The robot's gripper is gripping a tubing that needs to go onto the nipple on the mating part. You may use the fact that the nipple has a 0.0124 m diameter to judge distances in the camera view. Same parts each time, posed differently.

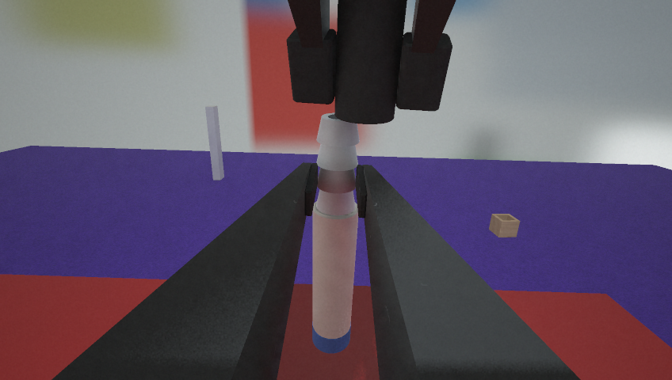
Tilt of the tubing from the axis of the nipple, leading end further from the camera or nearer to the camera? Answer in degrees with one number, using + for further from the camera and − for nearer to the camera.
0

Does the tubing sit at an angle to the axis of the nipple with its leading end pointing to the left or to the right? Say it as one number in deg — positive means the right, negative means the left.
0

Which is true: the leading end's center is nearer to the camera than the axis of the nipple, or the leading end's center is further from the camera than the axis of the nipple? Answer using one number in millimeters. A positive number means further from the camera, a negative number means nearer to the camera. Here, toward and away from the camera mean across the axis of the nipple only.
-5

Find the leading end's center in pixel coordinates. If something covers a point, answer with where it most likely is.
(364, 116)

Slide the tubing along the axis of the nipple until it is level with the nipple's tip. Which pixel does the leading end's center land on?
(363, 122)

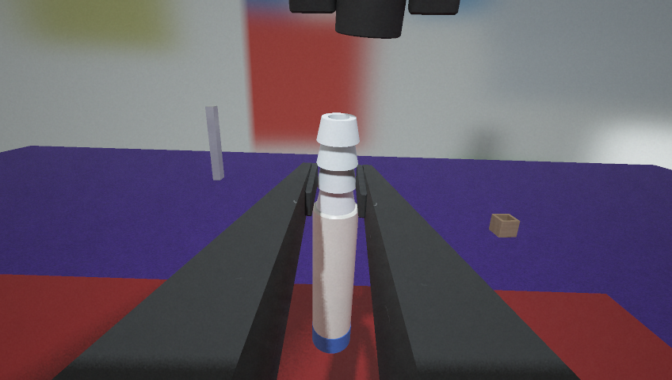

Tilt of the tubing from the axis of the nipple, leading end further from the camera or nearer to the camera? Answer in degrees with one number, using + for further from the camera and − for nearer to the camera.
5

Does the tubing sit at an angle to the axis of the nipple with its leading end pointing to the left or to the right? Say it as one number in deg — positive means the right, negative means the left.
-2

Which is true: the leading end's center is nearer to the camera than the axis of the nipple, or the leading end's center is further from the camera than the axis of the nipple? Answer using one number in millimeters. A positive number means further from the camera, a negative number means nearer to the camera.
-4

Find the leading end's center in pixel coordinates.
(367, 33)

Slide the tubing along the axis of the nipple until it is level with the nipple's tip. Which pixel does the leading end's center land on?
(361, 121)

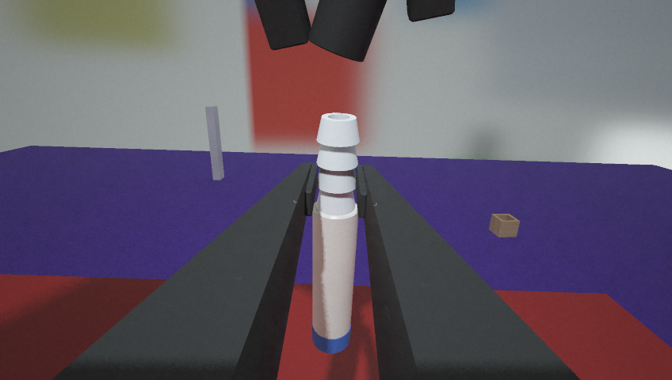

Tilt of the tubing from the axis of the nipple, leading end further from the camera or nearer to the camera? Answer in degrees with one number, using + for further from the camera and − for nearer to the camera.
4

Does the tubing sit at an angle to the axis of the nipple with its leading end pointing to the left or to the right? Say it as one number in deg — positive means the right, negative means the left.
-18

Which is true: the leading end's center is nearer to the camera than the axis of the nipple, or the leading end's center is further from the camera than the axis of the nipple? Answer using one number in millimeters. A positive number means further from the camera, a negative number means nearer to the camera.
3

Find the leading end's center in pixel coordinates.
(336, 50)

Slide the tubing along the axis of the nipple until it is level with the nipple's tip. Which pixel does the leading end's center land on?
(334, 114)

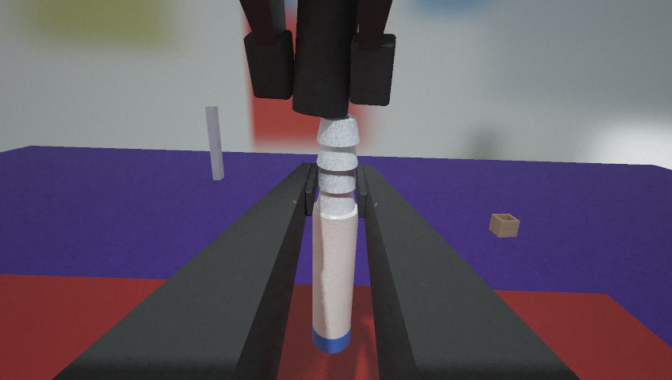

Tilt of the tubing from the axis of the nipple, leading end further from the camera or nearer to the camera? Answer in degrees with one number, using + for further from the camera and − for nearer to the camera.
-3

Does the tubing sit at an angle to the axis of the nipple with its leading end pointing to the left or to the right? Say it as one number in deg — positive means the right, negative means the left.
-4

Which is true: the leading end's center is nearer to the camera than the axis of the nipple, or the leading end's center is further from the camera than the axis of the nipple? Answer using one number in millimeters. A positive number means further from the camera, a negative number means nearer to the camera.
1

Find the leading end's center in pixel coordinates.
(320, 112)

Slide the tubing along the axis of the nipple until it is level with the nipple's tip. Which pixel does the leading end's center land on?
(320, 115)

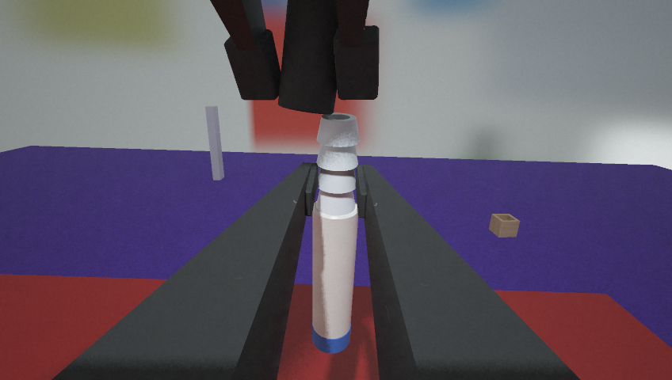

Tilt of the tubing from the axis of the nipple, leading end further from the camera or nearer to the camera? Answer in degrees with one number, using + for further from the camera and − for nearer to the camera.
-7

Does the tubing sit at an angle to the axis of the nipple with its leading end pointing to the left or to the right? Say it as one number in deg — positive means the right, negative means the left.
-7

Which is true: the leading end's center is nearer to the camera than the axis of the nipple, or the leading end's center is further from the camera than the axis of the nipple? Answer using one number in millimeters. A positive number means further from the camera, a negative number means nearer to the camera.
2

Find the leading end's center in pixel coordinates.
(305, 109)

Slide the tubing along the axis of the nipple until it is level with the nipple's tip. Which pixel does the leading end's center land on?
(306, 114)

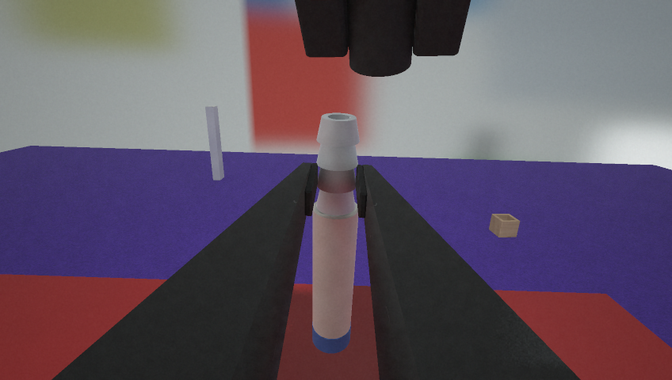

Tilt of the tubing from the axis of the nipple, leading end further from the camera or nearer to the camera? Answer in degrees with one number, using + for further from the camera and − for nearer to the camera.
17

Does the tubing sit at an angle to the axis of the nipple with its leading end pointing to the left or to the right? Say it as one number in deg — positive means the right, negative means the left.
5

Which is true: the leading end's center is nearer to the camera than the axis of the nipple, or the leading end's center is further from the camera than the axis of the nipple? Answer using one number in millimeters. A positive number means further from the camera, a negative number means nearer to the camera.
-1

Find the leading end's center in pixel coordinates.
(380, 64)

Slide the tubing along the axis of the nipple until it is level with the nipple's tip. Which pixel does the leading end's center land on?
(375, 119)

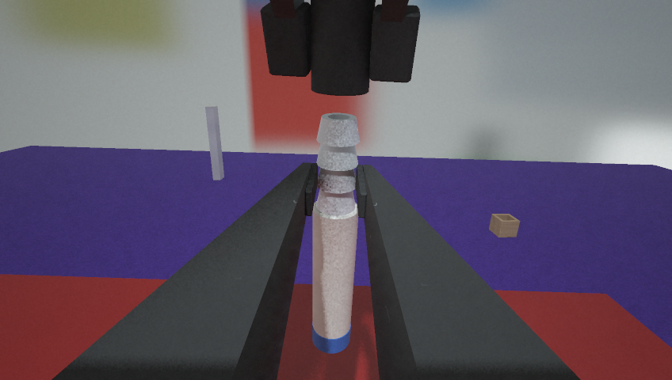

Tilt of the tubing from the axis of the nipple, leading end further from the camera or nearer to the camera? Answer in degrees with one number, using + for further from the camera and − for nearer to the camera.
0

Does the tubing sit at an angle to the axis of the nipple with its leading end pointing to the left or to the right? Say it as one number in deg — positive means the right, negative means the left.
0

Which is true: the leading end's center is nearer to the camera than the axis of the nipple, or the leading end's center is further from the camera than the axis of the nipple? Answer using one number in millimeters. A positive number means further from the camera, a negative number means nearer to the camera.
0

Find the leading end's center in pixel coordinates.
(339, 90)

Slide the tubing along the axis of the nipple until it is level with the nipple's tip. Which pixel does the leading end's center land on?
(338, 116)

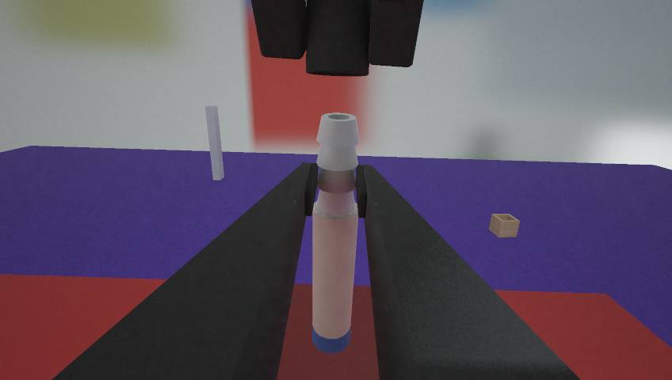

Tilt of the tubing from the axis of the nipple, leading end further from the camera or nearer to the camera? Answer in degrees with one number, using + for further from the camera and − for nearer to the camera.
-10

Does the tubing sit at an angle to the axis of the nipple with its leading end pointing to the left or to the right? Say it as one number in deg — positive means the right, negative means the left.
0

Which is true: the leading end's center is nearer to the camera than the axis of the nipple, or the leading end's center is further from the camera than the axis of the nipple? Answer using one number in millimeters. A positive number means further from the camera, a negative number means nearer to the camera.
-5

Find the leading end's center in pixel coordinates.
(337, 74)

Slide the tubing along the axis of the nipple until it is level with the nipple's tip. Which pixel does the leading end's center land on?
(335, 121)
